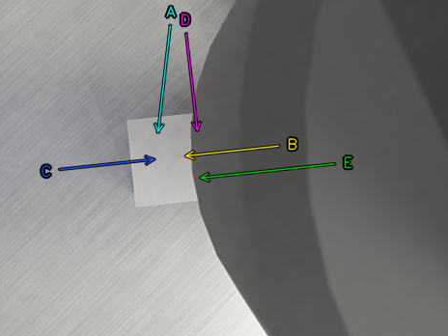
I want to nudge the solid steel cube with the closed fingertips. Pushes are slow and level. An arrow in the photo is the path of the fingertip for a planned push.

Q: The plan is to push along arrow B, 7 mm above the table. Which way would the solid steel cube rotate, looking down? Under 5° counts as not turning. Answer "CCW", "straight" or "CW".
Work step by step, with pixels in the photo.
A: The push goes from (278, 146) to (186, 155).
In the photo, it goes mostly left.
The center of mass is at (172, 157).
The push's line passes through the center of mass.
Pushing left, through the center of mass, slides it with almost no turn.
Answer: straight
